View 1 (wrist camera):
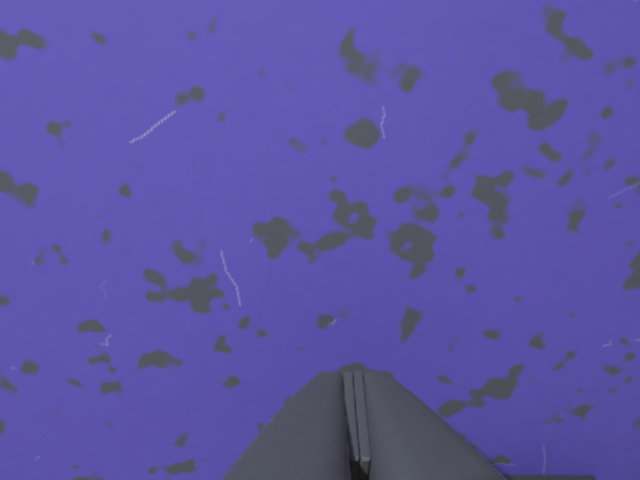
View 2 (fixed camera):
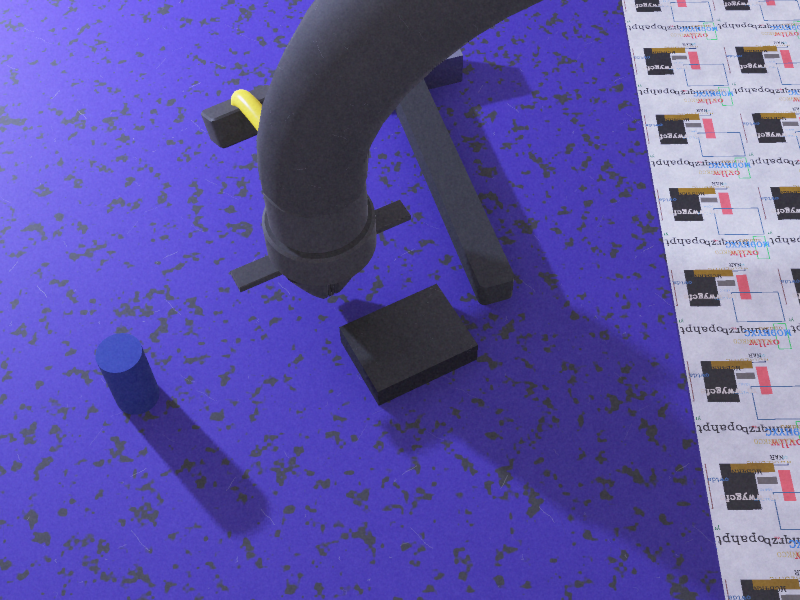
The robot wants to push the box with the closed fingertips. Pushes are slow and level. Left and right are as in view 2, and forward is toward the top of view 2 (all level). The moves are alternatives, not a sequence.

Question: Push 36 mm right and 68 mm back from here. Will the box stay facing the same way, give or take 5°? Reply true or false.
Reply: false

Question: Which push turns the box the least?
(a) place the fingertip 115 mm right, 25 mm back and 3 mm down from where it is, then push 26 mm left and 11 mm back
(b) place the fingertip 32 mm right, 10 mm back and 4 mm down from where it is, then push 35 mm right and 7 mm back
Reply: (a)

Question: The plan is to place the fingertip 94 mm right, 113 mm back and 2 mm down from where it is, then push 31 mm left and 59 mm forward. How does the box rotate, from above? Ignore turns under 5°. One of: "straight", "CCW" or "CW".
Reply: straight

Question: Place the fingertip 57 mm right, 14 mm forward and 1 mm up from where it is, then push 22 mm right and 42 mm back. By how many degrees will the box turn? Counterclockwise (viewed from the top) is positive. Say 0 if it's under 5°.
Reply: -24

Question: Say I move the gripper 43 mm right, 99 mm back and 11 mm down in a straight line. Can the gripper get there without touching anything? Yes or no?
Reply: No

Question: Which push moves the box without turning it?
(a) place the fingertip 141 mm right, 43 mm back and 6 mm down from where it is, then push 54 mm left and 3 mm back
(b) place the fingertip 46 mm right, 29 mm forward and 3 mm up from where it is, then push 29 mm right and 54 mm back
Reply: (a)

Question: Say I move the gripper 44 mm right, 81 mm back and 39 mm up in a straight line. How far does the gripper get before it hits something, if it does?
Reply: All the way

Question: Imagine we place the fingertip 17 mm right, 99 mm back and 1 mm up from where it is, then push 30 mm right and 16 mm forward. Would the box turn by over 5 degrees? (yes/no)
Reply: yes

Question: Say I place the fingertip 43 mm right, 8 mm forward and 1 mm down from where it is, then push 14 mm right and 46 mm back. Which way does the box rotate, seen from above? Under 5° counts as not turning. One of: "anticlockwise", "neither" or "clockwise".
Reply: neither

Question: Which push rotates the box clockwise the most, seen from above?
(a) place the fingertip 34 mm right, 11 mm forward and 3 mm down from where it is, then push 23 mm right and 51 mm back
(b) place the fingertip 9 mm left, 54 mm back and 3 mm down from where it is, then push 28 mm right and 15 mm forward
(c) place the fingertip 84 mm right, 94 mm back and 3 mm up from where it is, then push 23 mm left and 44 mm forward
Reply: (b)

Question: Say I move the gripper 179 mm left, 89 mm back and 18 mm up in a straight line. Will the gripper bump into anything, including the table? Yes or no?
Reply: Yes

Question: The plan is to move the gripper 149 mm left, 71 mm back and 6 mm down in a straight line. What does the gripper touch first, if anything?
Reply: The plastic cylinder
